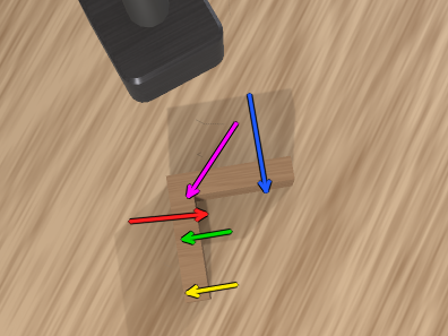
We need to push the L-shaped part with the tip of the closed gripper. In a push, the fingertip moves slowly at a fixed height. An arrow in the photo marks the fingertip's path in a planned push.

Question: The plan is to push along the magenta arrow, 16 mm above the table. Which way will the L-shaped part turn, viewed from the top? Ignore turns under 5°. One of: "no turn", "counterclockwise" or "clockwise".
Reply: counterclockwise
